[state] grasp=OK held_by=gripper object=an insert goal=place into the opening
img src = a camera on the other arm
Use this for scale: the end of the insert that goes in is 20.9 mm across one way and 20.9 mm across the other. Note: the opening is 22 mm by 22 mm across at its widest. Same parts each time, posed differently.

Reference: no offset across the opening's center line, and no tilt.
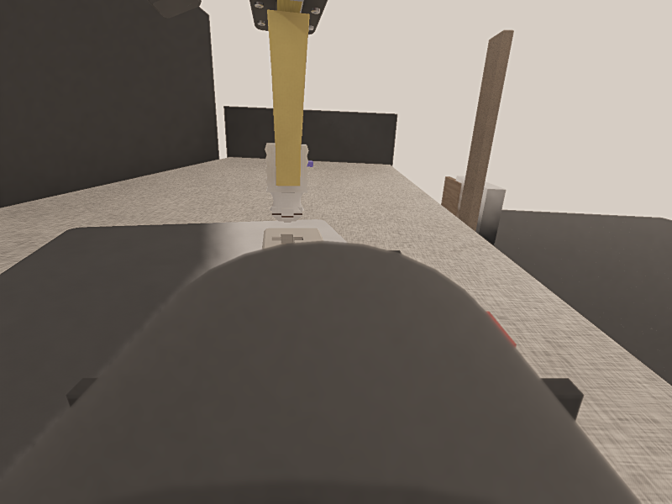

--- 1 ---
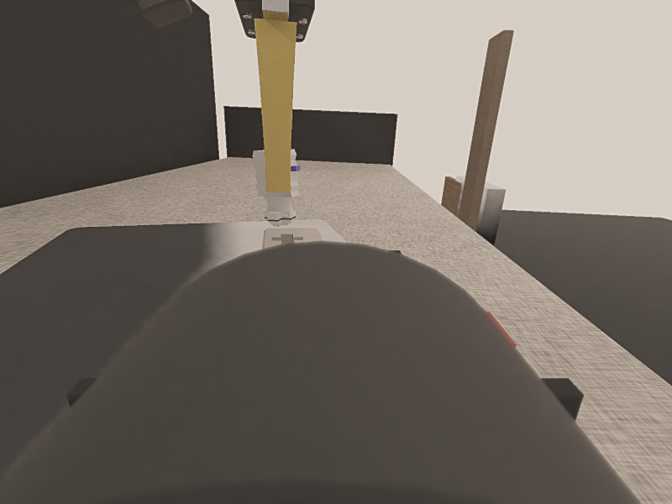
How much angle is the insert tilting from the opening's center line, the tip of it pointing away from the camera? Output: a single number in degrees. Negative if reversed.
-2
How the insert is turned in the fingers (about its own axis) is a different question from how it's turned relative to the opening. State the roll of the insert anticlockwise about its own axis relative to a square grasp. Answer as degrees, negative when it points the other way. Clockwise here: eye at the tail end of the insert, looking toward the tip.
-31
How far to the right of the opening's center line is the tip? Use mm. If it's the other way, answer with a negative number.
-4
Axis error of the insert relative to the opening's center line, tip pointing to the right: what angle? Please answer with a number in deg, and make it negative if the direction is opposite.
5
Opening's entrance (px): (287, 238)
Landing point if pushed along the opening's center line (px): (281, 236)

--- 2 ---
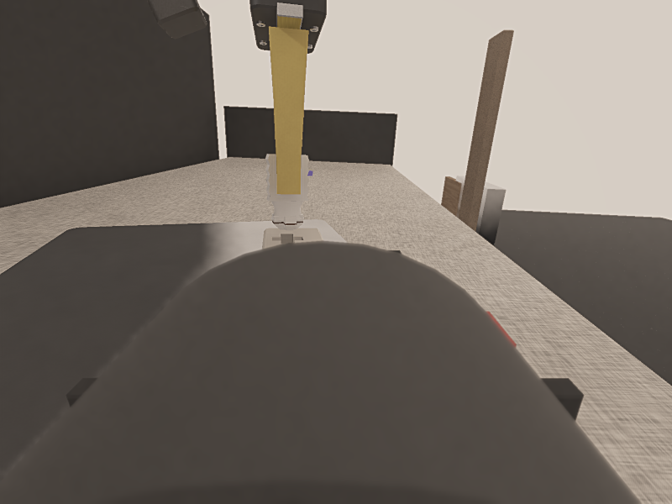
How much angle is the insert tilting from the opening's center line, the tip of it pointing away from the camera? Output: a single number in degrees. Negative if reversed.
-4
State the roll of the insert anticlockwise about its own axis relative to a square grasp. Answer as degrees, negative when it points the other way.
11
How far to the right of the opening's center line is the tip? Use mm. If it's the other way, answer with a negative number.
0
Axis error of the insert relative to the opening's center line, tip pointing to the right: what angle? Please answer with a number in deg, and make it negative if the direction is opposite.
0
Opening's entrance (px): (287, 238)
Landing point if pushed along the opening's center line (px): (287, 237)

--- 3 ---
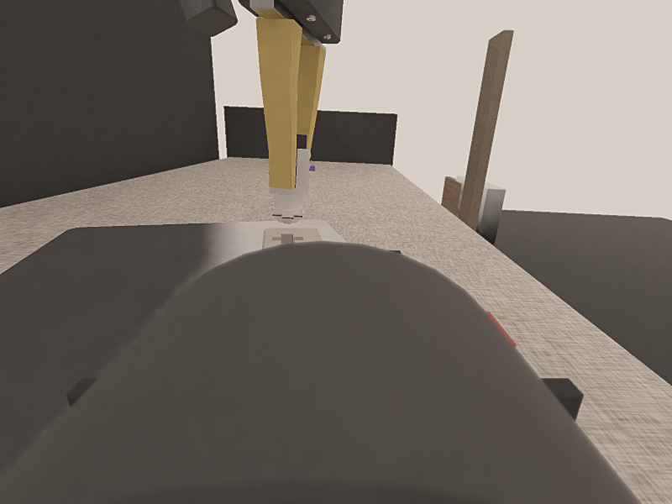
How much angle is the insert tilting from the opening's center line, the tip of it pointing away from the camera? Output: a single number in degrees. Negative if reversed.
-1
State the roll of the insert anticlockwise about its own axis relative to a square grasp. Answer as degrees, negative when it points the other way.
22
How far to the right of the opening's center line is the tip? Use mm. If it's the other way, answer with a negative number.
0
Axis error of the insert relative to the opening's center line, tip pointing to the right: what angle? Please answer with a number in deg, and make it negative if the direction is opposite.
-3
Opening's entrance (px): (287, 238)
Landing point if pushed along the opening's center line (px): (287, 235)

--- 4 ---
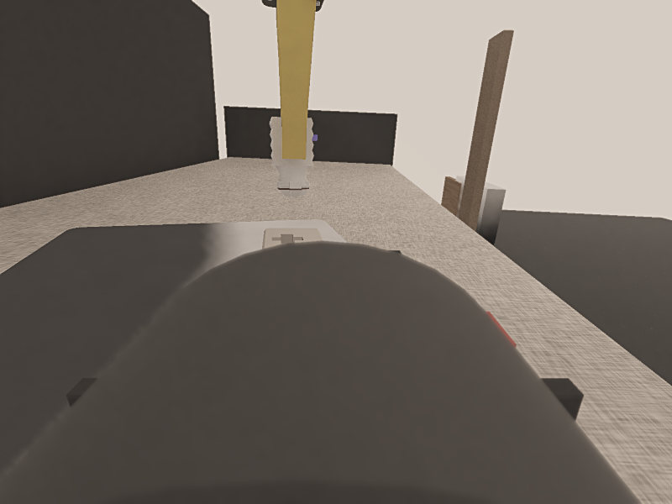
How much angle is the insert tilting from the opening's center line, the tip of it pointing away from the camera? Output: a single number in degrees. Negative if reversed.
-5
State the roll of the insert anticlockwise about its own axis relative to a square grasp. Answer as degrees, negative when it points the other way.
7
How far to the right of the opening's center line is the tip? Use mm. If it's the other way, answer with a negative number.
5
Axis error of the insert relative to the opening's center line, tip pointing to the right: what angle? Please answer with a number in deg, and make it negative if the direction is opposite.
2
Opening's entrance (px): (287, 238)
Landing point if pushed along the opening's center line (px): (293, 236)

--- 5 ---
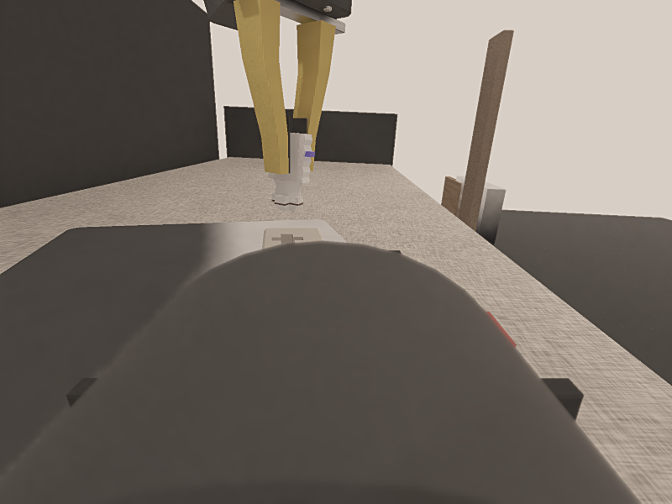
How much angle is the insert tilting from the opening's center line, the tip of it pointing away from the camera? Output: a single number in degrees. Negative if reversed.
0
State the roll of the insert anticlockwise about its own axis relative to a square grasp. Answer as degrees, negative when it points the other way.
15
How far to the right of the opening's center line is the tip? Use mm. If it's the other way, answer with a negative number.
0
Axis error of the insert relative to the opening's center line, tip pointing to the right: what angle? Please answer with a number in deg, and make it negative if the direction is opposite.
-3
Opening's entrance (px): (287, 238)
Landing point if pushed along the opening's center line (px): (287, 237)

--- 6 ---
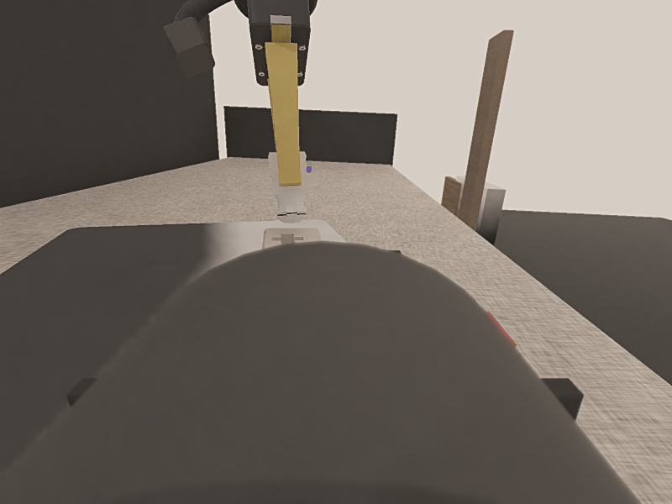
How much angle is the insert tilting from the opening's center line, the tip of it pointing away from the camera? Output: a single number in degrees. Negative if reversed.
-22
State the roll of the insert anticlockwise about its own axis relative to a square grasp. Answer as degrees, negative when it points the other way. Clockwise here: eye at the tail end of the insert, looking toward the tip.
0
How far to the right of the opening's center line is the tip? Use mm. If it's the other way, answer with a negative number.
4
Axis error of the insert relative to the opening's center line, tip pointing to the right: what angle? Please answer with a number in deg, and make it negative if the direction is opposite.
4
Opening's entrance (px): (287, 238)
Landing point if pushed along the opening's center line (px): (292, 233)

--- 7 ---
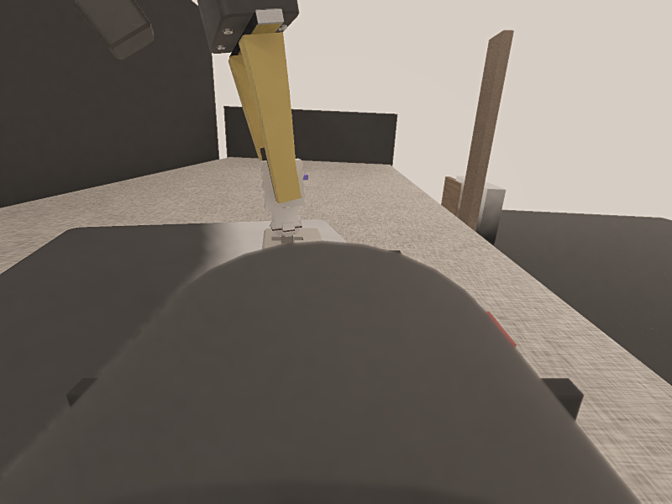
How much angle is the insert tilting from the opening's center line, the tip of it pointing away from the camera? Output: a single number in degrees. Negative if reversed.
0
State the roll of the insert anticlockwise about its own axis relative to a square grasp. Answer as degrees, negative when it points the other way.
-6
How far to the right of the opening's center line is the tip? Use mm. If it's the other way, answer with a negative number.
0
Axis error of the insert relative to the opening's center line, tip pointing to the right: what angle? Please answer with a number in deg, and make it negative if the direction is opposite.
5
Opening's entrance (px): (287, 238)
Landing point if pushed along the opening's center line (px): (287, 238)
